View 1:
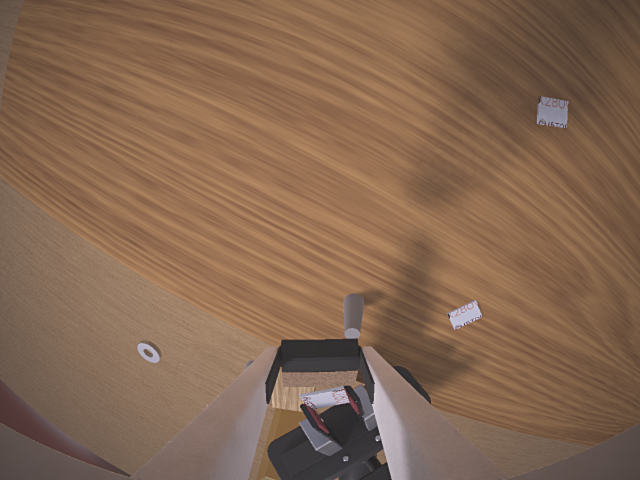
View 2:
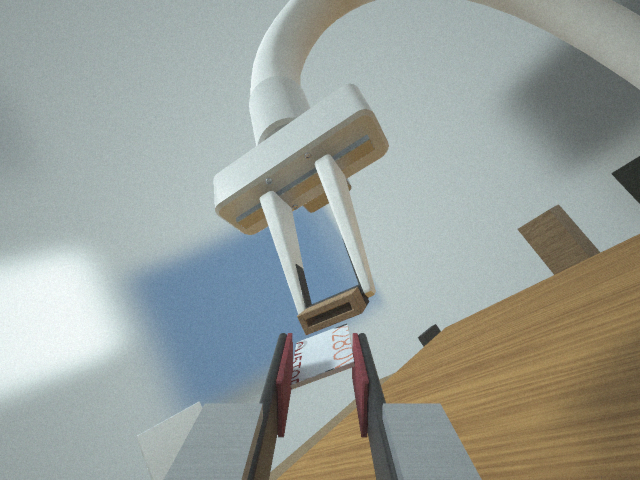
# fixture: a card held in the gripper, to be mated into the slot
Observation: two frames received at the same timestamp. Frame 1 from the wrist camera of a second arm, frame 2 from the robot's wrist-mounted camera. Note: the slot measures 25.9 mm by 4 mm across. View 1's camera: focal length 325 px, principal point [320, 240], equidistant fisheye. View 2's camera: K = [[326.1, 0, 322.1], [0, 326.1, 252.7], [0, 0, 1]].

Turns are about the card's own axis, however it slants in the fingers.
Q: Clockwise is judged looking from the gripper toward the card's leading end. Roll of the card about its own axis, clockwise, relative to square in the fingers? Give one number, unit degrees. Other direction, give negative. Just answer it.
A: -22.1
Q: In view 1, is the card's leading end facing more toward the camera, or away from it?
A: Toward
